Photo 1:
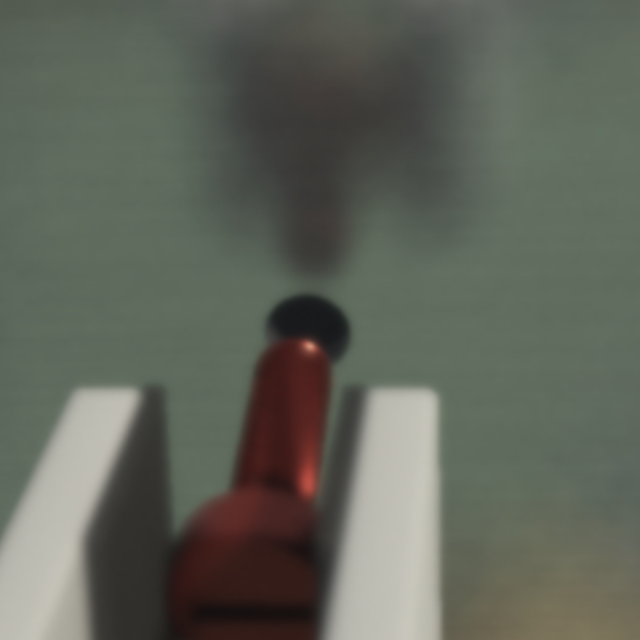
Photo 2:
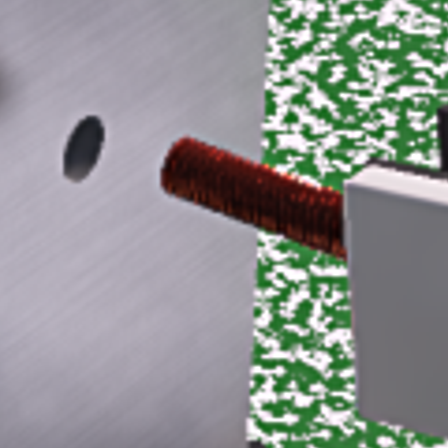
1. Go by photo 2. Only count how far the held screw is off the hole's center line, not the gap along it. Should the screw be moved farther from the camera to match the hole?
Yes
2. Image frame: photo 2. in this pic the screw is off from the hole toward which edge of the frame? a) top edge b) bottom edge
a
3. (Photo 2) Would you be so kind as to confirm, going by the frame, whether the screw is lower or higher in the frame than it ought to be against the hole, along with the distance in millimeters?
Higher, 1.4 mm
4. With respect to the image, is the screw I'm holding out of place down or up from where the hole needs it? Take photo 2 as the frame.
up
